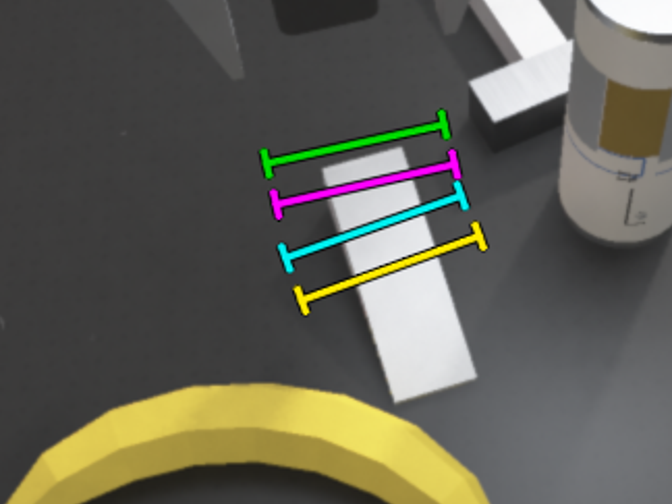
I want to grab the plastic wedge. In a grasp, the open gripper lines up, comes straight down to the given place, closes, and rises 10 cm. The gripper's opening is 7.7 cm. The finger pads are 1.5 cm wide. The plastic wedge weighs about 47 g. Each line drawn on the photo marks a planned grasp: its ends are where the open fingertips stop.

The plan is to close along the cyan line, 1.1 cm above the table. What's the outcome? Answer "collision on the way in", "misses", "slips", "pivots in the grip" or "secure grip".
secure grip
